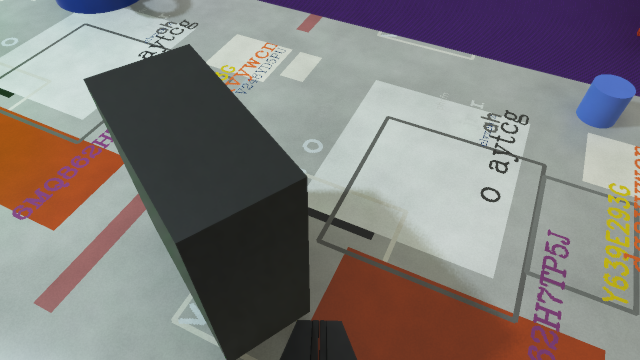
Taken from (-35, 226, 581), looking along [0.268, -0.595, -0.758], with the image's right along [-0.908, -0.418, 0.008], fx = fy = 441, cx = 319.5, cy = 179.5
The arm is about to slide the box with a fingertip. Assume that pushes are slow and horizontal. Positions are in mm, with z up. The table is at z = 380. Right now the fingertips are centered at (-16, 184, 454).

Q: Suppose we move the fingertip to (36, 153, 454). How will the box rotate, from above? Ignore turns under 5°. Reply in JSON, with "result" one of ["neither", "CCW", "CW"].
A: {"result": "neither"}
